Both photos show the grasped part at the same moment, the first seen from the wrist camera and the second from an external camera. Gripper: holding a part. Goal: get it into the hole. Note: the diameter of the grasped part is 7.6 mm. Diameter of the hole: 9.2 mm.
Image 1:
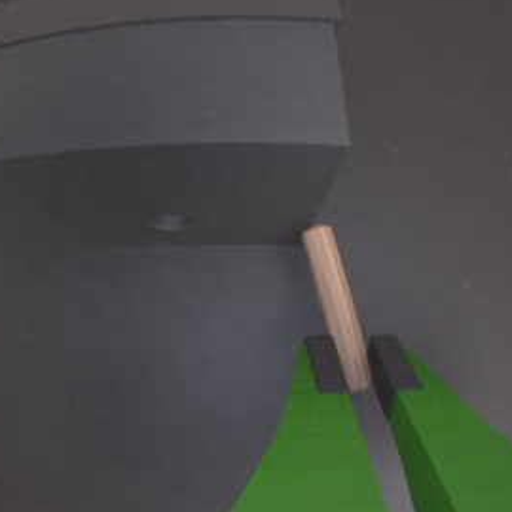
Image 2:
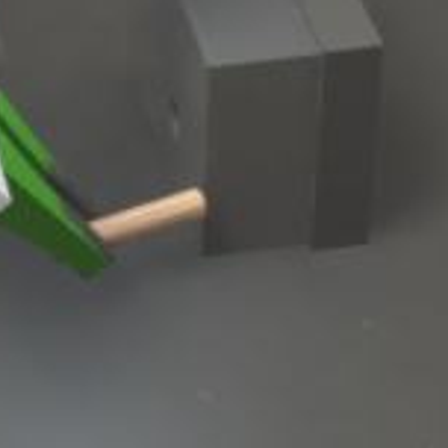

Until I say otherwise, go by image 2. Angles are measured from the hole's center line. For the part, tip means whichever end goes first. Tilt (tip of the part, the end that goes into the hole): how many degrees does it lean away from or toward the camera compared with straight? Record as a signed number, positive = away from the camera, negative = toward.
11°

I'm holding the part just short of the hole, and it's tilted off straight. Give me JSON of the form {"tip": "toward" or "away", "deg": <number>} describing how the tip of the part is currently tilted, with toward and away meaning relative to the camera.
{"tip": "away", "deg": 11}

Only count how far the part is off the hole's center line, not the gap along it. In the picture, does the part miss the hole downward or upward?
It misses downward in the picture.

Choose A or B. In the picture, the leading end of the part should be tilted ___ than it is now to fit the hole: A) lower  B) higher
A

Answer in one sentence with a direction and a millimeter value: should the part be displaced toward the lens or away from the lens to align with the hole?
It should be displaced 27.6 mm away from the lens.

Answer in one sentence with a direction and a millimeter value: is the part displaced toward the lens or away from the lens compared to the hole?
It is displaced 27.6 mm toward the lens.
